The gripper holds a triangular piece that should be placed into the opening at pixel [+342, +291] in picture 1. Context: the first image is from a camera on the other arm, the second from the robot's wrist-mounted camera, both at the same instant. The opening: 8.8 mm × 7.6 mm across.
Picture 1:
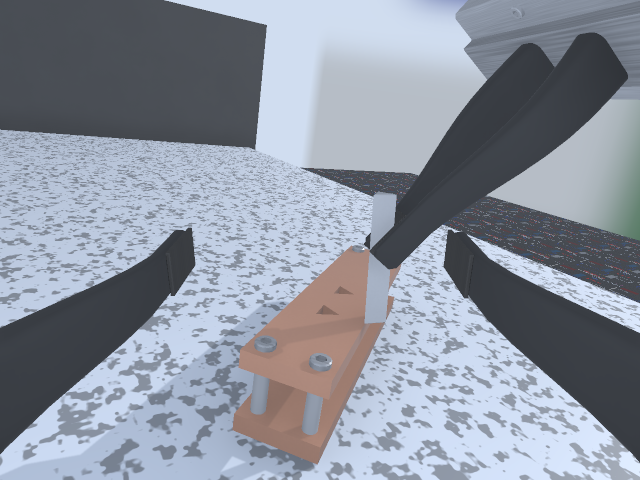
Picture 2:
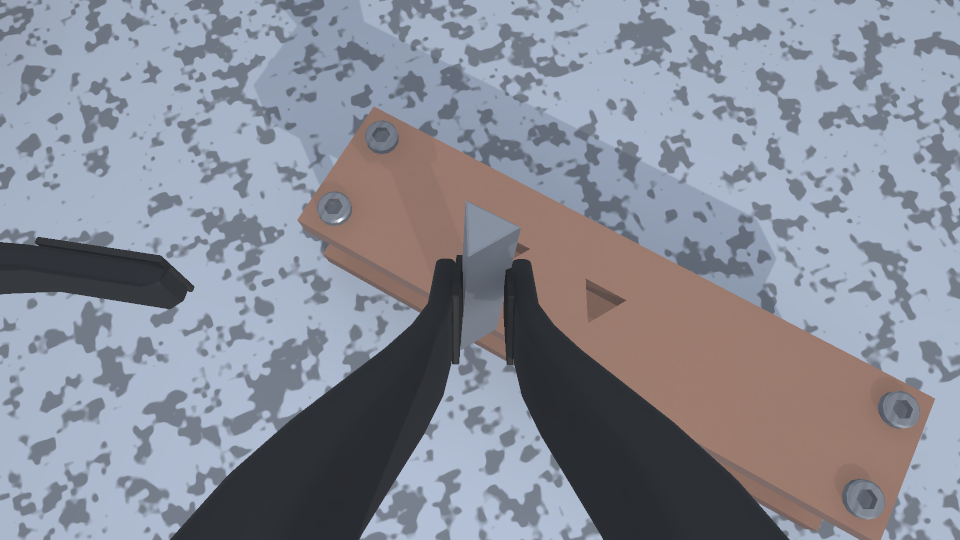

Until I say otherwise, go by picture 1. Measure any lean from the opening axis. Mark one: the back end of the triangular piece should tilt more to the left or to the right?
right
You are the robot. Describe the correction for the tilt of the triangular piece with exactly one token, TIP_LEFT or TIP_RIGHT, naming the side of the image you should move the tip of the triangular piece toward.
TIP_LEFT
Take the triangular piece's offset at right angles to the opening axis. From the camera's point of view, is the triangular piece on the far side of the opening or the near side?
The near side
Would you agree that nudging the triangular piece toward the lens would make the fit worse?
Yes
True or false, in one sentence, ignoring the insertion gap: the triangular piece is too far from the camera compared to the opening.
False, it is not too far from the camera.
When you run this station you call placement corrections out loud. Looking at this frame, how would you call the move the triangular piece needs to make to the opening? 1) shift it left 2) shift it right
1
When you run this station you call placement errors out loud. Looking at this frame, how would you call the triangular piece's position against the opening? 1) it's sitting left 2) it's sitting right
2
